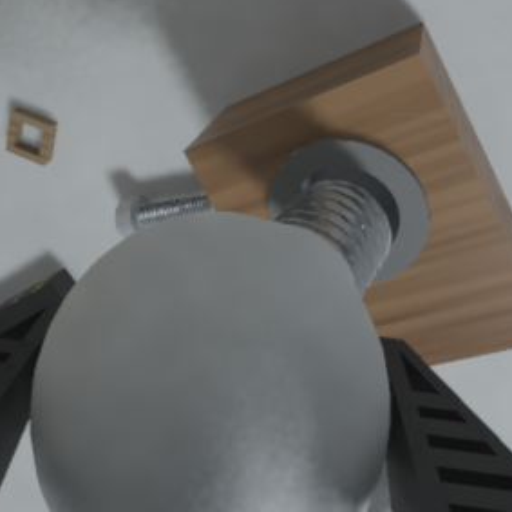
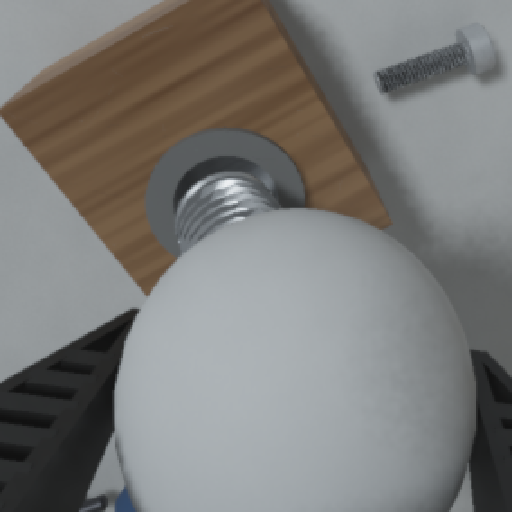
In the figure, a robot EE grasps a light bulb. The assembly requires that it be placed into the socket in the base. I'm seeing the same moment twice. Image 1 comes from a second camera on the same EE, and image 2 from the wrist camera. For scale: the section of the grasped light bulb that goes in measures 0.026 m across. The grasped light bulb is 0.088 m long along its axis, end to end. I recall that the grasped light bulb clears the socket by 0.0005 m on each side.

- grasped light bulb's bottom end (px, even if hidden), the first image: [342, 225]
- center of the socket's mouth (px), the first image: [345, 215]
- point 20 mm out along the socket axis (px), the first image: [333, 258]
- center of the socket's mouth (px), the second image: [226, 203]
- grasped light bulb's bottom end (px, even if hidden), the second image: [225, 215]
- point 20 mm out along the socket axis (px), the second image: [224, 245]
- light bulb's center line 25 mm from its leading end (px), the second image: [249, 270]
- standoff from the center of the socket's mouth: 5.8 mm
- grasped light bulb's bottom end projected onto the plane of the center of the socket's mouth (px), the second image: [226, 204]
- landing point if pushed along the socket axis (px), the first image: [345, 214]
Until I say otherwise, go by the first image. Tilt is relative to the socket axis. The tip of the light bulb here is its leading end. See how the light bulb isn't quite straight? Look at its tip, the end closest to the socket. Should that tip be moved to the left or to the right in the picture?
Left
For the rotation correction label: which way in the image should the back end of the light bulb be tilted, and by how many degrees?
Right, 13°
